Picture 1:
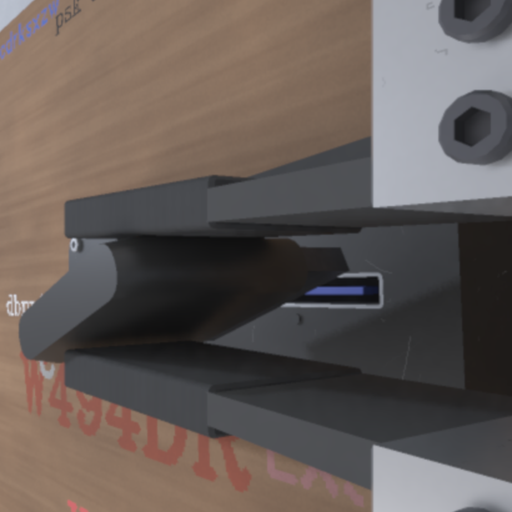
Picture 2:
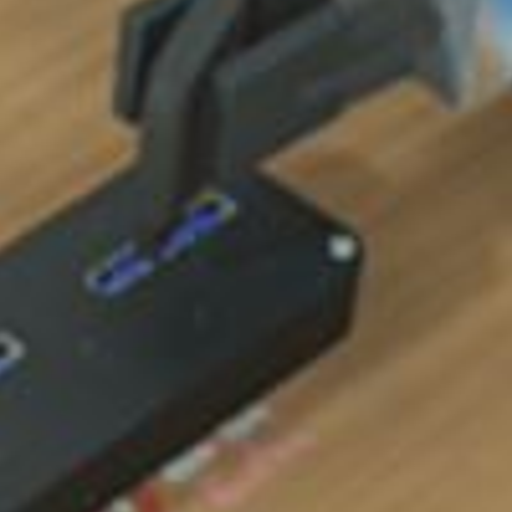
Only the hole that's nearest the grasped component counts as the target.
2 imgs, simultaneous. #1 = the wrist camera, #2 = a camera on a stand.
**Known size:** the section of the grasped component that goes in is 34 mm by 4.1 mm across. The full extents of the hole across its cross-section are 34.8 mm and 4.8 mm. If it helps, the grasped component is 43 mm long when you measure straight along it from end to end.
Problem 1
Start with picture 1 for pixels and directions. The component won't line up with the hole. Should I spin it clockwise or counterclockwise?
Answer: Spin it 22° clockwise.
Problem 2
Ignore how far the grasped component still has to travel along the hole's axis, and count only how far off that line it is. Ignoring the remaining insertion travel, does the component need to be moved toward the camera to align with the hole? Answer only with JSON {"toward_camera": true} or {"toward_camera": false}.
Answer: {"toward_camera": false}
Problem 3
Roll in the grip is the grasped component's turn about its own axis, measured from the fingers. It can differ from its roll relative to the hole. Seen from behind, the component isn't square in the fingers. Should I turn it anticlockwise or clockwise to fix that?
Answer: clockwise
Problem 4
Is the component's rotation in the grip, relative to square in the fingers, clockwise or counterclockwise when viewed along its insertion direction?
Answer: Counterclockwise
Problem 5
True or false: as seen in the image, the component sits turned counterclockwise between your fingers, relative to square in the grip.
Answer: True
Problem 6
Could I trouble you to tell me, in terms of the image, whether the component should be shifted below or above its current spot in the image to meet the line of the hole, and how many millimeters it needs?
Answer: Above, 1.3 mm
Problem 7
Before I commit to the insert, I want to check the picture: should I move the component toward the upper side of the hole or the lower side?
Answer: Move it toward the upper side in the picture.
